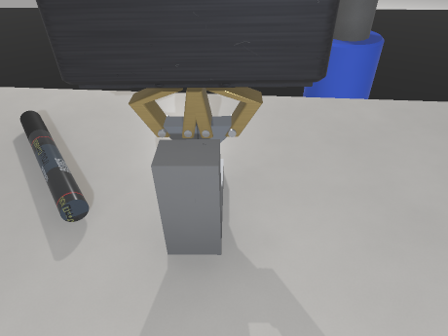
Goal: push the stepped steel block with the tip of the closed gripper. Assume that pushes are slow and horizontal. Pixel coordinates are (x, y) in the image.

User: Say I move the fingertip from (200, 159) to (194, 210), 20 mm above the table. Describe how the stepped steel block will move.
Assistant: It slides along with almost no turn.
